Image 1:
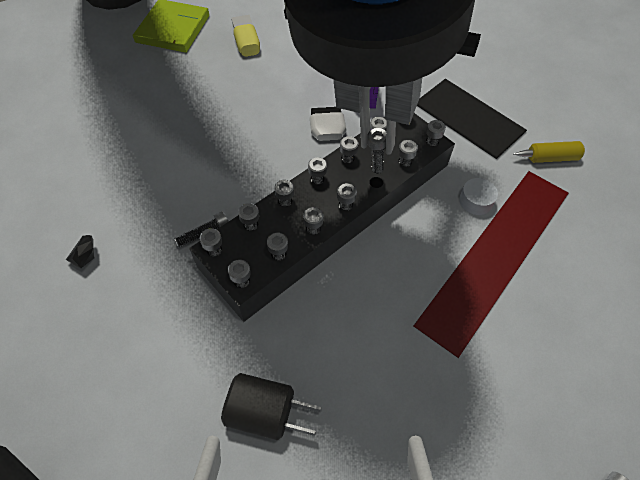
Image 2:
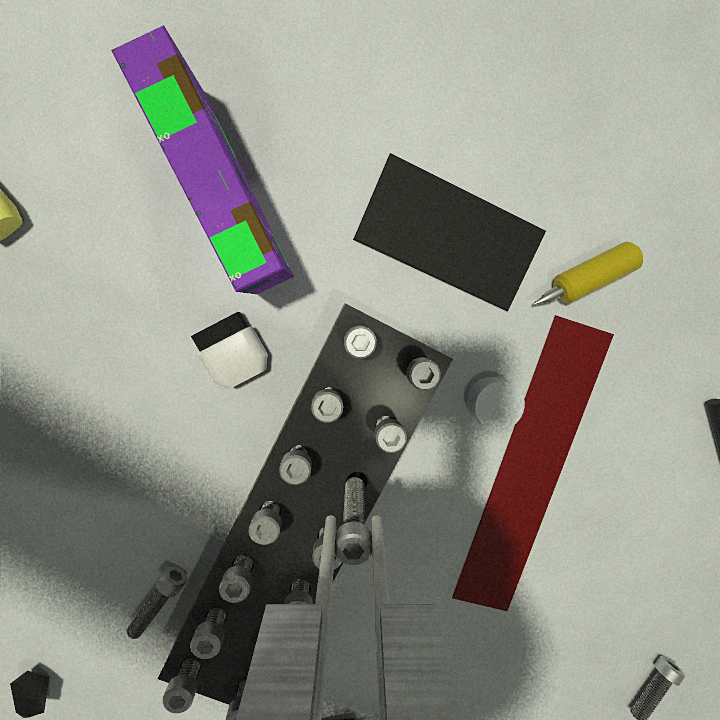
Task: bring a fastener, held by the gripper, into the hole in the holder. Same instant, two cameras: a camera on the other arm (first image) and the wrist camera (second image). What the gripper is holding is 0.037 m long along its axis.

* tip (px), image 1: [377, 169]
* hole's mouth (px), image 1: [376, 182]
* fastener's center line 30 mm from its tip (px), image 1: [377, 142]
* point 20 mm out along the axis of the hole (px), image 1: [379, 163]
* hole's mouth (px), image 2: [356, 482]
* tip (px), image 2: [354, 485]
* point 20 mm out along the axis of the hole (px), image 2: [359, 505]
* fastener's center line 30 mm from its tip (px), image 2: [353, 535]
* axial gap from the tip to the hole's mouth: 9.7 mm
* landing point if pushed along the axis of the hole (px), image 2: [353, 475]
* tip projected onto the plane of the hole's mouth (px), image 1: [376, 178]

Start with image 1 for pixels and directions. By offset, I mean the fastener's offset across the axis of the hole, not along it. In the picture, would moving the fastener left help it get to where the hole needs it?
No

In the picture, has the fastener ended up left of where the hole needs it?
Yes

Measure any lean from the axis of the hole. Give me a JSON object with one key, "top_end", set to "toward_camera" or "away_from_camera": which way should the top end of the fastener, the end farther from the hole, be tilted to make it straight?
{"top_end": "away_from_camera"}

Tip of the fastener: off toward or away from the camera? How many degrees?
Away, 7°

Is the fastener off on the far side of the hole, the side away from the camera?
Yes

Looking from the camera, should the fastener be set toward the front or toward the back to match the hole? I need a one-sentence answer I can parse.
It should be set toward the front.

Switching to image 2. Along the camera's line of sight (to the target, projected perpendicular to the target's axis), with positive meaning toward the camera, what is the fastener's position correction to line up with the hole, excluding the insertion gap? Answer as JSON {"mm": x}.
{"mm": -3.5}

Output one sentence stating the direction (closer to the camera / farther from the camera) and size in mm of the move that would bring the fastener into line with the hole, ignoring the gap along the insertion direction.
Move it 3.5 mm farther from the camera.

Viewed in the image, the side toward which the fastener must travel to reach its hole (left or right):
Right

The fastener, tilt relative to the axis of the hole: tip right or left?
right

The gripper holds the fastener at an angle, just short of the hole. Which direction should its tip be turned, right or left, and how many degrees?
Left, 5 degrees
